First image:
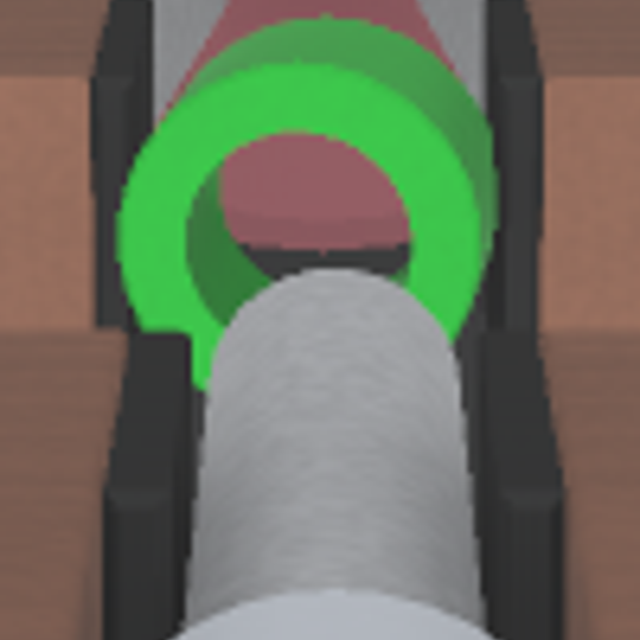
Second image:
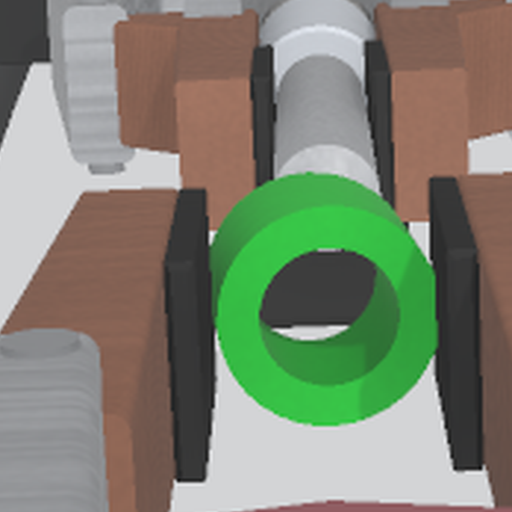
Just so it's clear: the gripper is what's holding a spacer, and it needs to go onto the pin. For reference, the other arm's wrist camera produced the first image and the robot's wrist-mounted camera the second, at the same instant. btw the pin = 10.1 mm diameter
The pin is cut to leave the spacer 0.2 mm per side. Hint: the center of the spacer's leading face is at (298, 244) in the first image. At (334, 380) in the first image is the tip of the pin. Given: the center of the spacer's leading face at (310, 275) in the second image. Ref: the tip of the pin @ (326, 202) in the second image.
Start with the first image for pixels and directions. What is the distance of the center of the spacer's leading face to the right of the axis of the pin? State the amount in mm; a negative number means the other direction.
-1.7
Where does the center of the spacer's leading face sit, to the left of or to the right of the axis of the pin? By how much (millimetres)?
Left, 1.7 mm
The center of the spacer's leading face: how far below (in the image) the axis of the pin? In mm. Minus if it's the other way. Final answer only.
0.5
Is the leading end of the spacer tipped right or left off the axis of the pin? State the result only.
Left
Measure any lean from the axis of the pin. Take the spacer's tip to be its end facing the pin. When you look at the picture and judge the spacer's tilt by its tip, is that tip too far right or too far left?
The tip is too far left.
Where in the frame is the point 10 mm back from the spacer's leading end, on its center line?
(320, 202)
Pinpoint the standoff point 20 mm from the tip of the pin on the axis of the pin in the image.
(334, 280)
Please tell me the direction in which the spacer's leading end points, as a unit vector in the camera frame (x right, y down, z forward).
[-0.12, 0.26, -0.96]
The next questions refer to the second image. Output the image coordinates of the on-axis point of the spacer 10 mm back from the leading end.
(324, 306)
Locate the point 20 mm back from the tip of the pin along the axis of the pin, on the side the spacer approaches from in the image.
(329, 251)
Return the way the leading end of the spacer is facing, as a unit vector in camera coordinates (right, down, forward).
[-0.08, -0.24, 0.97]
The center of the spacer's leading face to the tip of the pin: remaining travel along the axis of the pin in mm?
30.3 mm
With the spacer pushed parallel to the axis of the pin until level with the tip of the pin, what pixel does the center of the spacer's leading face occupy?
(308, 198)
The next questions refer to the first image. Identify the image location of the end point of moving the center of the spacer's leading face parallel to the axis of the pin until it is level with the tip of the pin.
(293, 391)
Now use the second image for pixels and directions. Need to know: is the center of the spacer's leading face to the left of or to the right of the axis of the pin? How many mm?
Left, 1.7 mm
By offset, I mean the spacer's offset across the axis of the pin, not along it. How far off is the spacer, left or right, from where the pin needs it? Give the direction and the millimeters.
1.7 mm left
